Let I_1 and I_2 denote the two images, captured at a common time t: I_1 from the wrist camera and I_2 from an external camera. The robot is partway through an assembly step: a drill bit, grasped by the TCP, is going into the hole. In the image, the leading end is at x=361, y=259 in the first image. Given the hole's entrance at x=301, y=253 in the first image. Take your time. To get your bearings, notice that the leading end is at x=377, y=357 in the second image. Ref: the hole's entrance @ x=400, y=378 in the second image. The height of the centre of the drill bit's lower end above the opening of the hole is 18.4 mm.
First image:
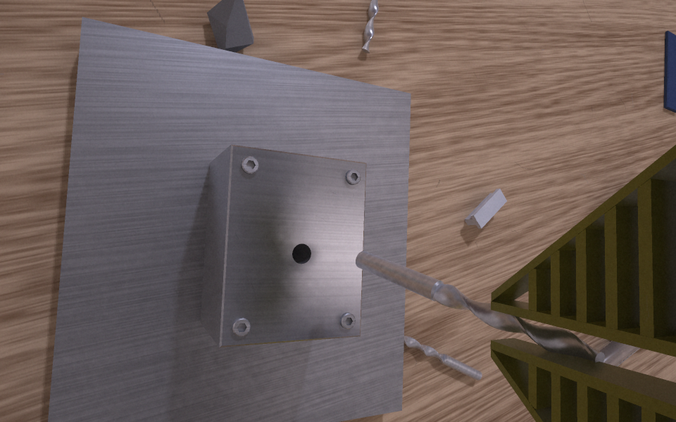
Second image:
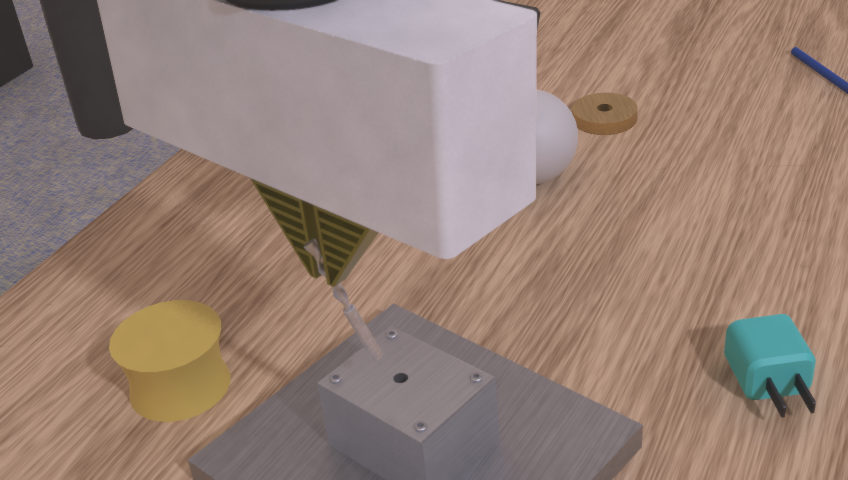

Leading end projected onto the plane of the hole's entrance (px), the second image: x=382, y=391
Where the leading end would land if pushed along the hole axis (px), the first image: x=332, y=255
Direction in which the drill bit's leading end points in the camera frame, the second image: [0.39, 0.74, 0.55]
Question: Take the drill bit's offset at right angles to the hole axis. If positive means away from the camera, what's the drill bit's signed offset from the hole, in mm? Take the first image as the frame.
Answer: +10 mm
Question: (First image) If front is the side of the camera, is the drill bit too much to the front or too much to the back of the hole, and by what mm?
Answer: Too much to the back, 10 mm.
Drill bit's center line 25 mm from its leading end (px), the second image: x=350, y=311
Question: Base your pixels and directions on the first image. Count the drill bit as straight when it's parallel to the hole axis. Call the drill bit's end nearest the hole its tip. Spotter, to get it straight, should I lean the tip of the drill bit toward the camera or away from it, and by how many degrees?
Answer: Away from the camera, 14°
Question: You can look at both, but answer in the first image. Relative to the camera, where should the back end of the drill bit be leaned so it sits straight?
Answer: Toward the camera
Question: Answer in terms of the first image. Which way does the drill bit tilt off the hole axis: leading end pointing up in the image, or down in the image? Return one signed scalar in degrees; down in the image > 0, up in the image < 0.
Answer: -11
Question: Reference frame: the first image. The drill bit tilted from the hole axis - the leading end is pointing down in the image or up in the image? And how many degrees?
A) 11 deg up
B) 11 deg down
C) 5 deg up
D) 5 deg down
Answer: A
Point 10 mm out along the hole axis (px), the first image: x=314, y=255
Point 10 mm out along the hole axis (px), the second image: x=398, y=359
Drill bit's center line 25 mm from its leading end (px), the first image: x=432, y=288
